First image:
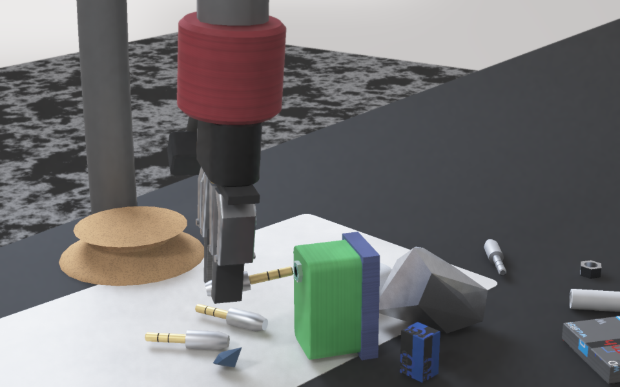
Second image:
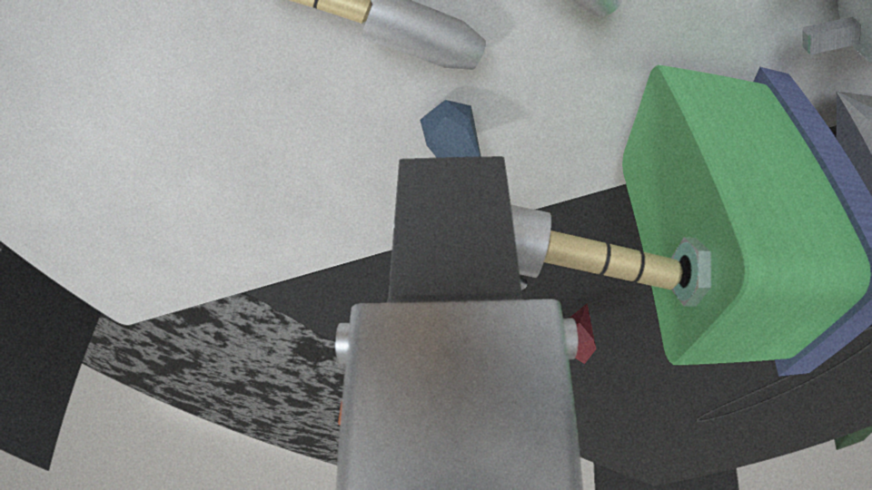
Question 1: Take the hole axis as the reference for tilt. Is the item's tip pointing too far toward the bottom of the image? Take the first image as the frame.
No
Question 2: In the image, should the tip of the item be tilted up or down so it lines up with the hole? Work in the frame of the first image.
down
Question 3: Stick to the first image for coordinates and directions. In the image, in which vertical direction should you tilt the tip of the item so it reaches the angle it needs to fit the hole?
Down
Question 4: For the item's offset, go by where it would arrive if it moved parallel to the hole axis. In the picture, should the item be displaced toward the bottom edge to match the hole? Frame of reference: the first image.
Yes
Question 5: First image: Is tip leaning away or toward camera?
toward
